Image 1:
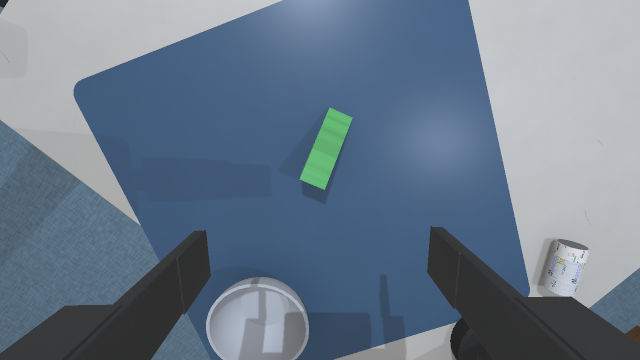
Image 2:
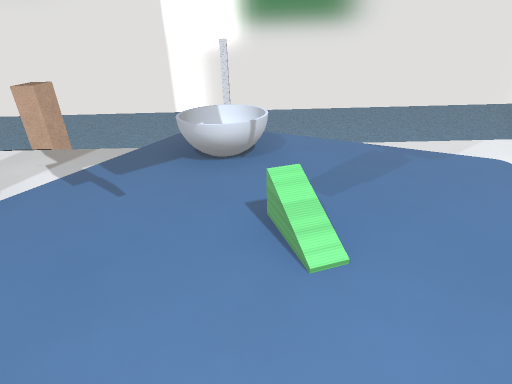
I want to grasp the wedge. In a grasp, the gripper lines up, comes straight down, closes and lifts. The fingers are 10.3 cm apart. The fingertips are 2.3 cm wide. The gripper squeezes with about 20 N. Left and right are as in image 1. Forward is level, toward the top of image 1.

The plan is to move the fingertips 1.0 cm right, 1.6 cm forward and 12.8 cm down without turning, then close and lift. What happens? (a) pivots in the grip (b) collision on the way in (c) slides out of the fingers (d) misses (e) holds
e

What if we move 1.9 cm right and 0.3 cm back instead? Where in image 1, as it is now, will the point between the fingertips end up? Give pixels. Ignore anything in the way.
(358, 257)
